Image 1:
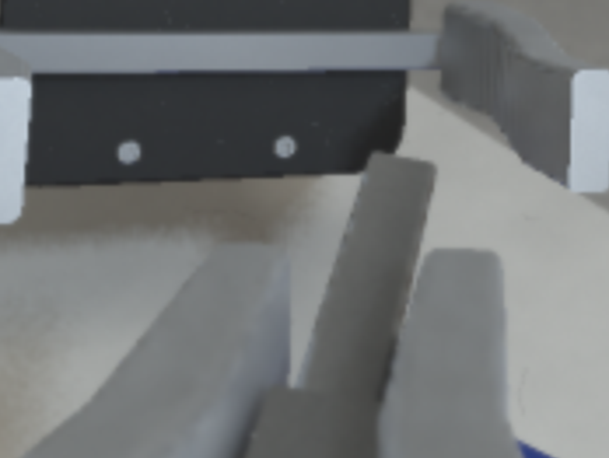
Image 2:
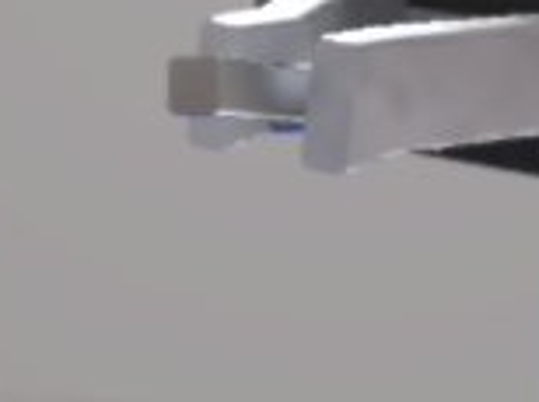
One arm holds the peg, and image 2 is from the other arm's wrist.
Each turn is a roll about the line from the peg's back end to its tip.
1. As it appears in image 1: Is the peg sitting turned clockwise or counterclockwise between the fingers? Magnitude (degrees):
10.1° clockwise
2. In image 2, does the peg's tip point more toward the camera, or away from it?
toward
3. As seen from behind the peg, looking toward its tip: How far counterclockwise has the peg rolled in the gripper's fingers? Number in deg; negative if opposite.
-10.1
